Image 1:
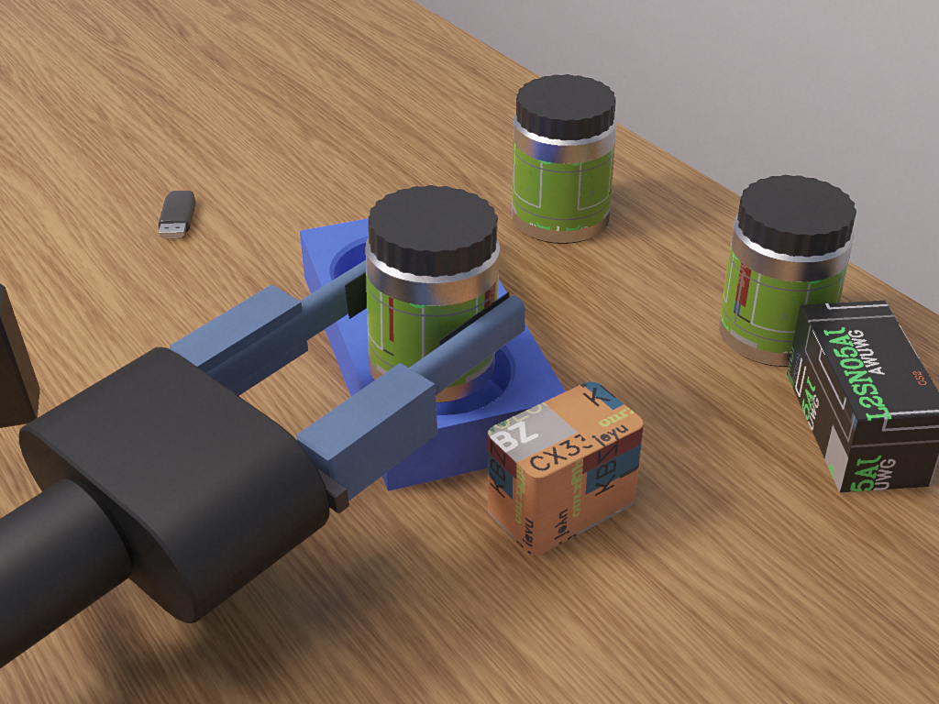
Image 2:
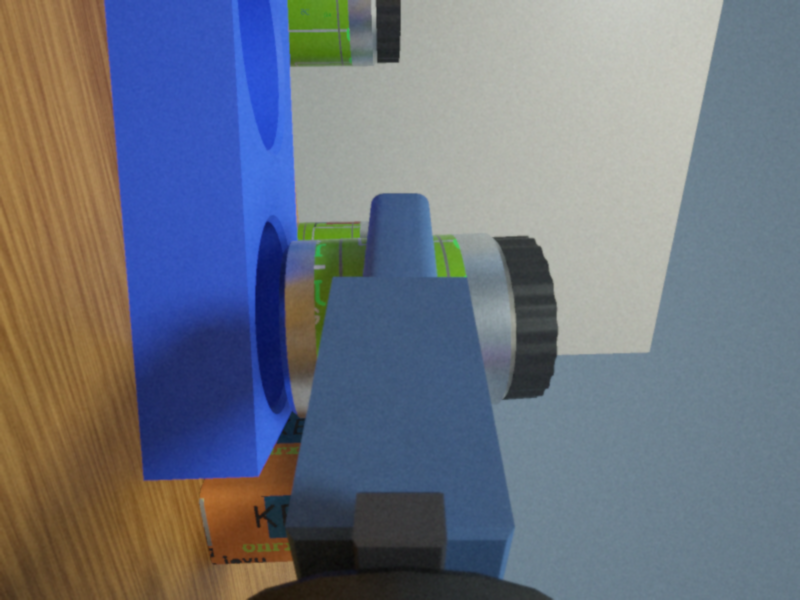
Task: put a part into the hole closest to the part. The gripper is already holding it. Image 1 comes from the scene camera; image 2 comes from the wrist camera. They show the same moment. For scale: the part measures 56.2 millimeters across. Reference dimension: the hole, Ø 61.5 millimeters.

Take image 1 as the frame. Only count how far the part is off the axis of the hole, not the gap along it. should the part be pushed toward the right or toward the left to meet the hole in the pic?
toward the right

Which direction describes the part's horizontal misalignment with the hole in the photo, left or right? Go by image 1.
Left

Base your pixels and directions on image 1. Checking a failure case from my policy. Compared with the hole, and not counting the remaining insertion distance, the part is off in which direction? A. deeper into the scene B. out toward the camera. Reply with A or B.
B

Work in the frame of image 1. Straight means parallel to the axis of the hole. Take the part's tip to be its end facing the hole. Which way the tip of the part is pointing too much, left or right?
It points too much to the left.

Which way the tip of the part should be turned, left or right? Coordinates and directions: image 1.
It should be turned to the right.

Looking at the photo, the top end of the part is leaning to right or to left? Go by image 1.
right

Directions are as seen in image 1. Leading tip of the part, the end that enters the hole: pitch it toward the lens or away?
Away
